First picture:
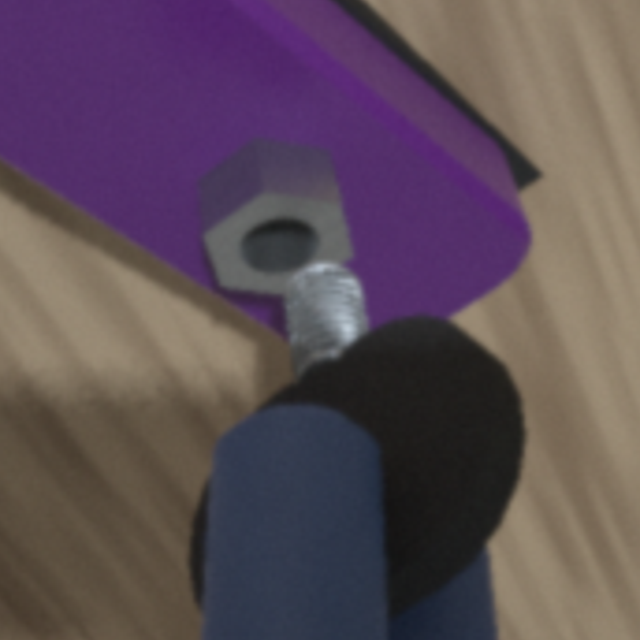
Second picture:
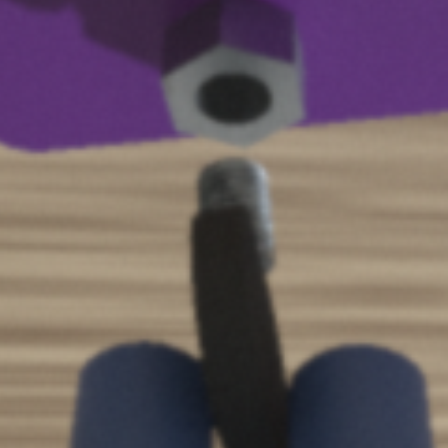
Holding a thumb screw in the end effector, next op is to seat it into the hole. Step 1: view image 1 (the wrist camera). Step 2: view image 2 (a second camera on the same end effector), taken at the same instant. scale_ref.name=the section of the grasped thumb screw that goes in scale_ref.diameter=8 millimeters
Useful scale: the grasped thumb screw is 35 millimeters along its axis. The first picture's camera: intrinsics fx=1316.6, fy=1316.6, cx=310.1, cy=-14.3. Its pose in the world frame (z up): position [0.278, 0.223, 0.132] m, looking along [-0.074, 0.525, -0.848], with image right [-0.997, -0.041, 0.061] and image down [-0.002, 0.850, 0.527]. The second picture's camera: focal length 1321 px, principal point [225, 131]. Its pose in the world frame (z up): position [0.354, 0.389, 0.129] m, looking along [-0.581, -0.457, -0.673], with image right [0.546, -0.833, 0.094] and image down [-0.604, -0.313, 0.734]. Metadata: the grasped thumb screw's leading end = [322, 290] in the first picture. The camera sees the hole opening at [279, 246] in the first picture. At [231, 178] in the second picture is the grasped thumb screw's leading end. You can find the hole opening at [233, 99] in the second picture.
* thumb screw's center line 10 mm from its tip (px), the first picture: [333, 366]
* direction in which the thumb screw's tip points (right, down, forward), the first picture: [-0.10, -0.54, 0.84]
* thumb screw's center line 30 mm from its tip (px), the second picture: [252, 422]
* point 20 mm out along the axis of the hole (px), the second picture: [230, 243]
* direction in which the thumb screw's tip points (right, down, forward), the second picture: [-0.06, -0.75, 0.66]
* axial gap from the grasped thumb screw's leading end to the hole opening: 8.2 mm
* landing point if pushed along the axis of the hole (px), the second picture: [232, 122]
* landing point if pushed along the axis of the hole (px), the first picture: [311, 230]
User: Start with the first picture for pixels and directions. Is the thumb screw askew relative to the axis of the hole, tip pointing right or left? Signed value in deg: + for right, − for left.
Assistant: 2
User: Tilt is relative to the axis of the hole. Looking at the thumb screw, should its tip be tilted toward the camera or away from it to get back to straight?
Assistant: toward
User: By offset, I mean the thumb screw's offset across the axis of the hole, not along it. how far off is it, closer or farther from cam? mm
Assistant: closer, 1.5 mm
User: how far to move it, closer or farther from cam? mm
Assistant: farther, 1.5 mm
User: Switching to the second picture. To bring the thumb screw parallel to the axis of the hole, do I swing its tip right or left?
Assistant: right
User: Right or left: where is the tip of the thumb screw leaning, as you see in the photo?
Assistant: left
